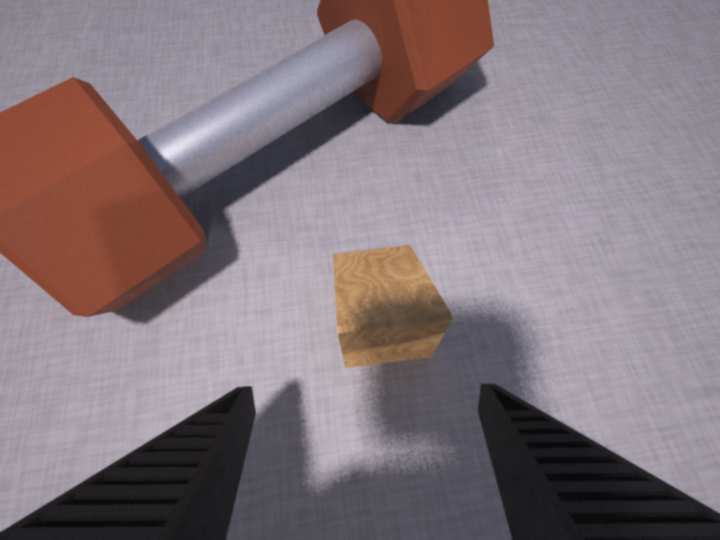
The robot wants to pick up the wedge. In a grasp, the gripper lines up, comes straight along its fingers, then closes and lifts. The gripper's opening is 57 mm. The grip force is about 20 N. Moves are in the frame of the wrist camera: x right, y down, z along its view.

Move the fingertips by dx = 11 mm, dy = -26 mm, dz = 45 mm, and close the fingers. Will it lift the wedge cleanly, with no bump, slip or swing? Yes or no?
Yes

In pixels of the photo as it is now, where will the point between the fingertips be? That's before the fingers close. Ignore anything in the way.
(395, 288)

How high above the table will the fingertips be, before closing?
12 mm

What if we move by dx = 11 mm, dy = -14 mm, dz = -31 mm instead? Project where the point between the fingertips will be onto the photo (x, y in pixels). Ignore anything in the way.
(430, 373)
